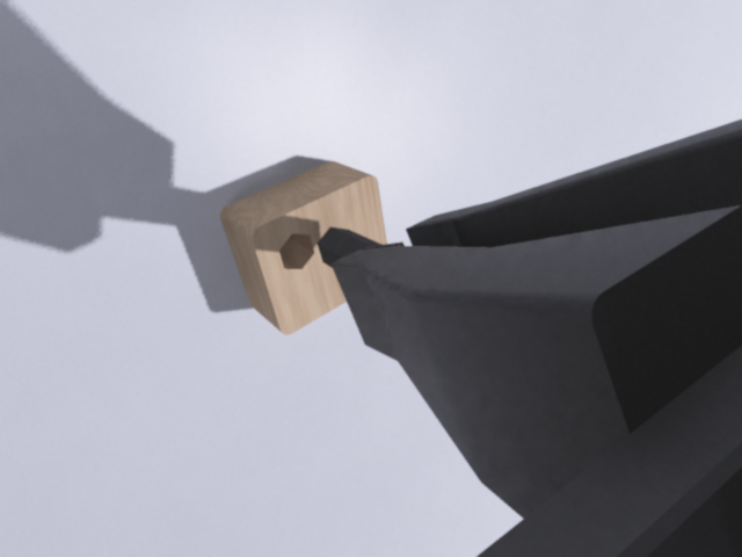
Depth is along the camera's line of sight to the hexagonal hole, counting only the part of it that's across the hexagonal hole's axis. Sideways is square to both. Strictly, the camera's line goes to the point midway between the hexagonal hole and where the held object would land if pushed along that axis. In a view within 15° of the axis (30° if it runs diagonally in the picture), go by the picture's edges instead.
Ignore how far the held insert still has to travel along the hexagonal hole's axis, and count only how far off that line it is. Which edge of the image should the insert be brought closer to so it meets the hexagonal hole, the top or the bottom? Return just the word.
bottom
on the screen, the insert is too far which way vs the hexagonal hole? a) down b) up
b
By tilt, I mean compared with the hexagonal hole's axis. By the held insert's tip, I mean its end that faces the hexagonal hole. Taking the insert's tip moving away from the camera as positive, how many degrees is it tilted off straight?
11°
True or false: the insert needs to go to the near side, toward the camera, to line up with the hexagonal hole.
True
